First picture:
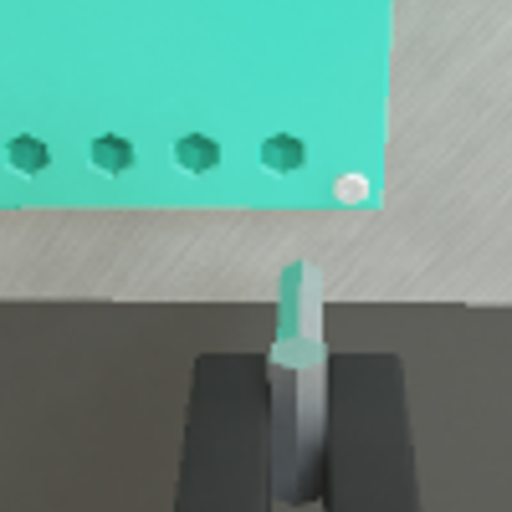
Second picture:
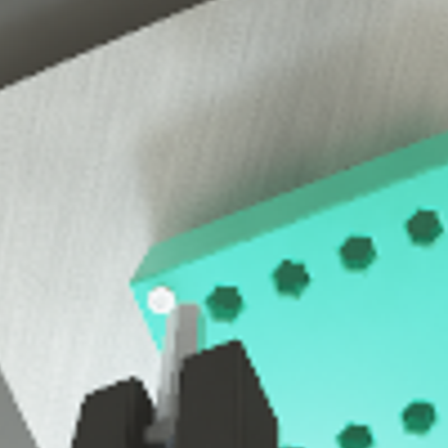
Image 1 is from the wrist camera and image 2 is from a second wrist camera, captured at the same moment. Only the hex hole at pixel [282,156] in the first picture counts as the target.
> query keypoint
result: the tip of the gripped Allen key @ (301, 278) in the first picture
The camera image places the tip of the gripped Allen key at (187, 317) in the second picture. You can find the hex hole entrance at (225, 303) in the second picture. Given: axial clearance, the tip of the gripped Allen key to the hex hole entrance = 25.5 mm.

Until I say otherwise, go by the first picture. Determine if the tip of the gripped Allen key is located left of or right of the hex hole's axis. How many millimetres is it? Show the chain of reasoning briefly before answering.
Leading end at (301, 278), hex hole at (282, 156)
Gap along the axis ≈ 25.5 mm
Pushed straight in, it lands at (301, 187)
Its miss has a component of 19.6 px right
Scale that way ≈ 5.97 px/mm
Offset = 19.6 / 5.97 = 3.3 mm
Answer: right, 3.3 mm
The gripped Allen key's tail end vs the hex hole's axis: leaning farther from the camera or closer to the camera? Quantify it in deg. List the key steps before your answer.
If it were straight, the gripped Allen key would be seen about 37° from end-on
It's seen about 29° from end-on
Its tail end leans 37 - 29 = 8° closer to the camera, so its leading end points farther from the camera
Answer: closer, 8 degrees
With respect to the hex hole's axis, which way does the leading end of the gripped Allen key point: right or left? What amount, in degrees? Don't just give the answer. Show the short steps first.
Leading end at (301, 278)
30 mm back along its center line: (299, 390)
If it were straight, that would be at (301, 415)
The difference has a component of 2.5 px left
At about 7.62 px/mm, that's 2.5 / 7.62 = 0.3 mm
Its tail end leans asin(0.3 / 30) = 1° that way, so its leading end points right
Answer: right, 1 degree
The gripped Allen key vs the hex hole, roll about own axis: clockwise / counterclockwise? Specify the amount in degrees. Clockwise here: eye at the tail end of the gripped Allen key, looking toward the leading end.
Can't tell exactly from this view: probably between 26 degrees clockwise and 5 degrees counterclockwise. I'd look again from closer, or from another side.
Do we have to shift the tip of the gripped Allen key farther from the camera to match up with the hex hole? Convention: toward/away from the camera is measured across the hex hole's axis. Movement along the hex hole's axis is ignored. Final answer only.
no
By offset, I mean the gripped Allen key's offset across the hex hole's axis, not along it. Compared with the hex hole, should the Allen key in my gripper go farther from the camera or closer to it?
It should go closer to the camera.
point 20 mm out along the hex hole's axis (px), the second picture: (218, 332)
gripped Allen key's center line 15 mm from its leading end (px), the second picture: (183, 353)
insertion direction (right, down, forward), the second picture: [0.06, -0.24, 0.97]
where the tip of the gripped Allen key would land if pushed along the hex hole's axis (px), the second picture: (199, 281)
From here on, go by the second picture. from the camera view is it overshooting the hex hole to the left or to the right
to the left
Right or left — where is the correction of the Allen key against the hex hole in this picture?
Right
